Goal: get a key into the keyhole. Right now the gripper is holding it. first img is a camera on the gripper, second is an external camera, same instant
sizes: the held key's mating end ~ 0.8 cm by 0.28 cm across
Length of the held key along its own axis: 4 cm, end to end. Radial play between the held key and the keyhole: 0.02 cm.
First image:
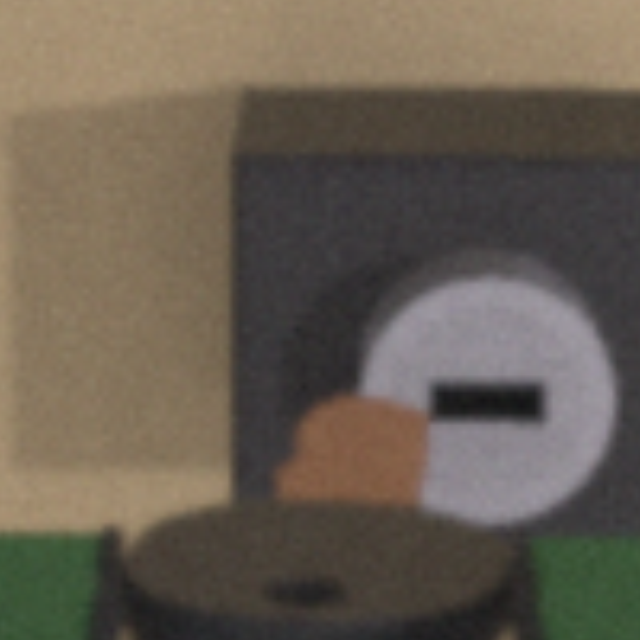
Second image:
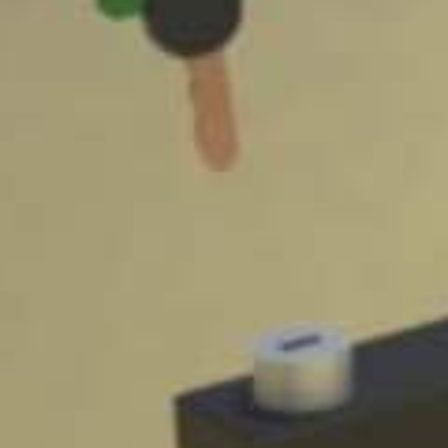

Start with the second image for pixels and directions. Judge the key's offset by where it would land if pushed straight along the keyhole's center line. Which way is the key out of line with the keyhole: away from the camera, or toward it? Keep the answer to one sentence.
It is out of line away from the camera.

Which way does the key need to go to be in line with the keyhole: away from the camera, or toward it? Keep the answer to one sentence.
It needs to go toward the camera.

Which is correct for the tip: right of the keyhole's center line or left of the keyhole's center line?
Left

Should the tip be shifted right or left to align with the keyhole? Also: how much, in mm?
Right, 12.0 mm

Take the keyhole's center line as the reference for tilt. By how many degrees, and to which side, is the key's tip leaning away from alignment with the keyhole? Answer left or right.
4.5 degrees, right

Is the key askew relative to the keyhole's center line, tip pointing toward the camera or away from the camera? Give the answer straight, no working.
Away

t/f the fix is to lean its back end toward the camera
false

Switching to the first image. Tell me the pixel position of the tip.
[364, 419]

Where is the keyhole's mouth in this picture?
[488, 402]

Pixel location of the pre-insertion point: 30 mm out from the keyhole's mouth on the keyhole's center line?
[516, 535]

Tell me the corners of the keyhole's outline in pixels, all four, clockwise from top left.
[429, 380], [547, 381], [546, 424], [429, 423]

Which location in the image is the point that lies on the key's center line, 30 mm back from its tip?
[318, 586]

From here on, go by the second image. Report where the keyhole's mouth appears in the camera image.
[300, 343]

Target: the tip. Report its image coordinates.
[219, 169]

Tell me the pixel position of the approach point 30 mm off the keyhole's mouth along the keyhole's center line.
[288, 185]

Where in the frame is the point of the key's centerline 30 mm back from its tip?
[193, 10]

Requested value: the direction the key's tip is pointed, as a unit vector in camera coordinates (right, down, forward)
[0.12, 0.93, 0.35]

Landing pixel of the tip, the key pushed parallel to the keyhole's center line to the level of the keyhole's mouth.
[233, 343]

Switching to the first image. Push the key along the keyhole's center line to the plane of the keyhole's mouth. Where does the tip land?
[357, 290]
